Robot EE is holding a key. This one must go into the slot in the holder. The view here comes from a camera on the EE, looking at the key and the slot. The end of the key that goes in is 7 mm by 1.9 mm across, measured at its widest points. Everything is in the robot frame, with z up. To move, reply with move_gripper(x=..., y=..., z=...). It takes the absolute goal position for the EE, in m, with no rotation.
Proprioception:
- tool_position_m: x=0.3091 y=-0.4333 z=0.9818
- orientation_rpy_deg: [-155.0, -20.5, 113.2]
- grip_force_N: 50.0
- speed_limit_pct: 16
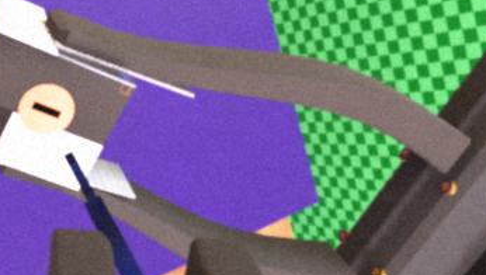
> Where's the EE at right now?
x=0.3091 y=-0.4333 z=0.9818
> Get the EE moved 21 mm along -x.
move_gripper(x=0.2881, y=-0.4333, z=0.9818)
